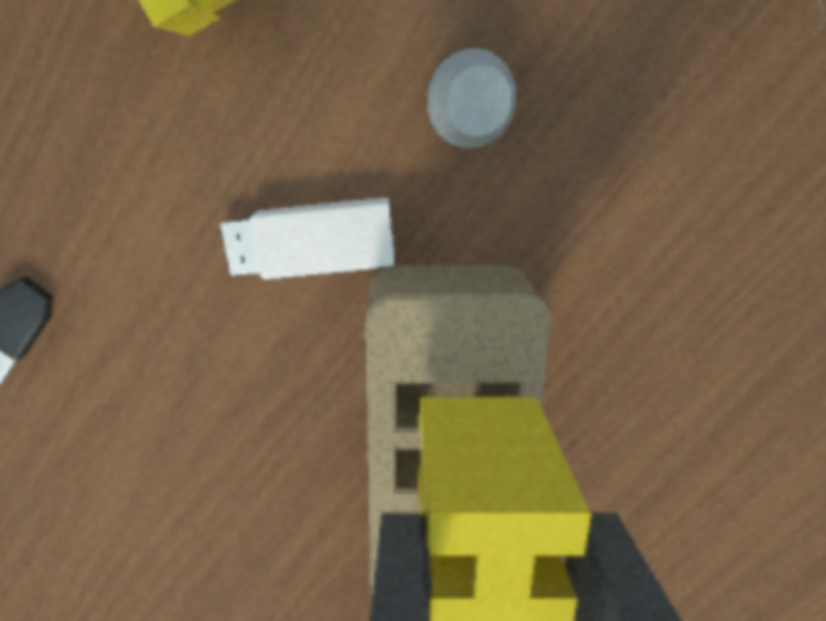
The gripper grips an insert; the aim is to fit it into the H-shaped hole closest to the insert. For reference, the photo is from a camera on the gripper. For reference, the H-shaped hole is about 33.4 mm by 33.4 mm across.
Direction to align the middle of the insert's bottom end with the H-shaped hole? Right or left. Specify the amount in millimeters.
4.6 mm left
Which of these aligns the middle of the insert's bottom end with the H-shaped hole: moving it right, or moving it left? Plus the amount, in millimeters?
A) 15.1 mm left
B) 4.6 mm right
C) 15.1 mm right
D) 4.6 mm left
D
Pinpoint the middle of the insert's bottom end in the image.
x=474, y=448
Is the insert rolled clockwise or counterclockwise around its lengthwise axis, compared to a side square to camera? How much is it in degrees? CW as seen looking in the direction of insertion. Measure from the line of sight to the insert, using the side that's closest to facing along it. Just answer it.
14.3° clockwise
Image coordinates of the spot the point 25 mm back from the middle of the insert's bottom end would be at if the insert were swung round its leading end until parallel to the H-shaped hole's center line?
x=486, y=499
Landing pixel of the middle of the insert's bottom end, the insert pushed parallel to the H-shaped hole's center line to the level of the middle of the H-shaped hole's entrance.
x=470, y=428
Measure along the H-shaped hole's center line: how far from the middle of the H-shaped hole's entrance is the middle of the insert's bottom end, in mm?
11.6 mm
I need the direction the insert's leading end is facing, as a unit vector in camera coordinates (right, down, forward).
[0.00, -0.47, 0.88]
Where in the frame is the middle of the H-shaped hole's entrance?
x=455, y=439
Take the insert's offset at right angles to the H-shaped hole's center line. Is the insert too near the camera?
Yes
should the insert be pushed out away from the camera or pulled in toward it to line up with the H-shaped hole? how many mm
pushed out away from the camera, 2.5 mm
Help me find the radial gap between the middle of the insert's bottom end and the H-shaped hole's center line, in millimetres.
5.2
